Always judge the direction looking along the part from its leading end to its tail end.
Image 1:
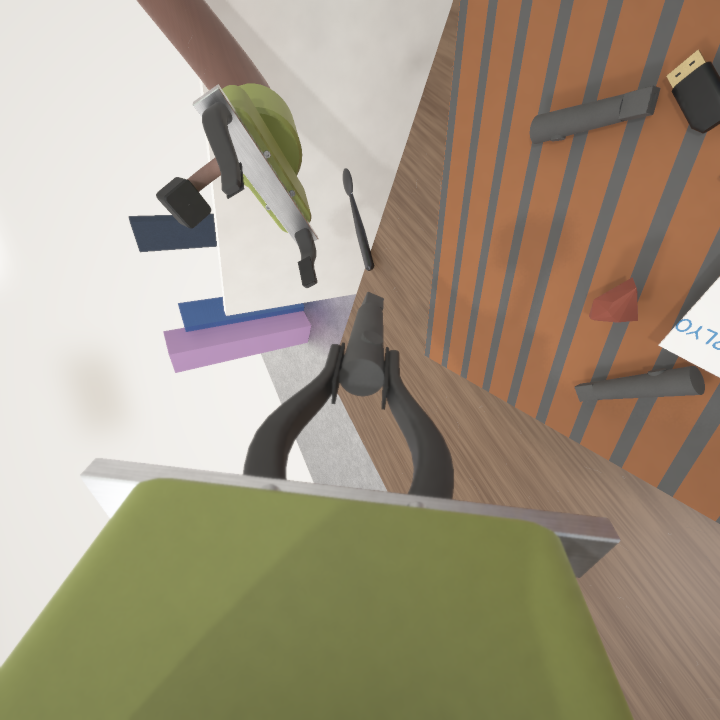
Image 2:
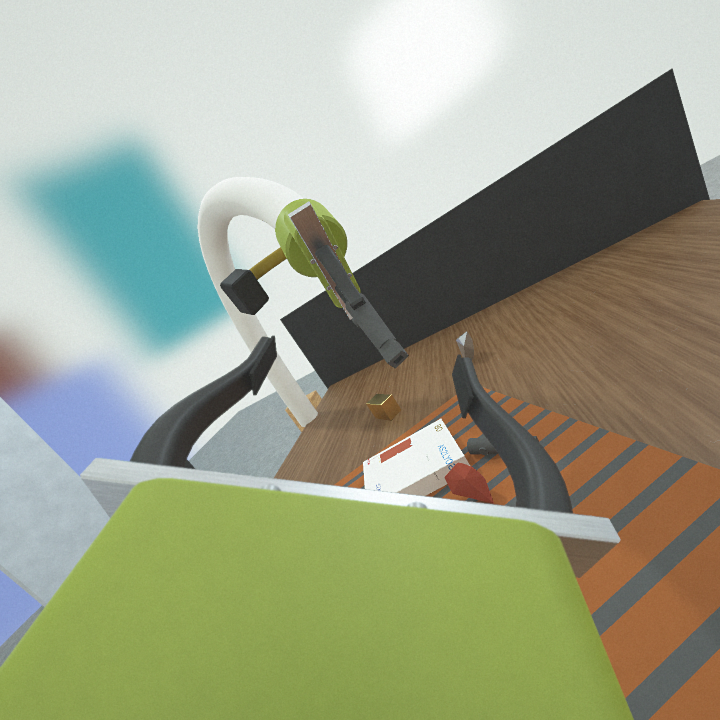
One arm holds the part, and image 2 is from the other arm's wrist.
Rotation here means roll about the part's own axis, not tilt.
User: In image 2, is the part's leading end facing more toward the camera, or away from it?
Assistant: Toward
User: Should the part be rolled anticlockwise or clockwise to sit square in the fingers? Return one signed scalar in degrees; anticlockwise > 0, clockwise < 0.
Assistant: -18
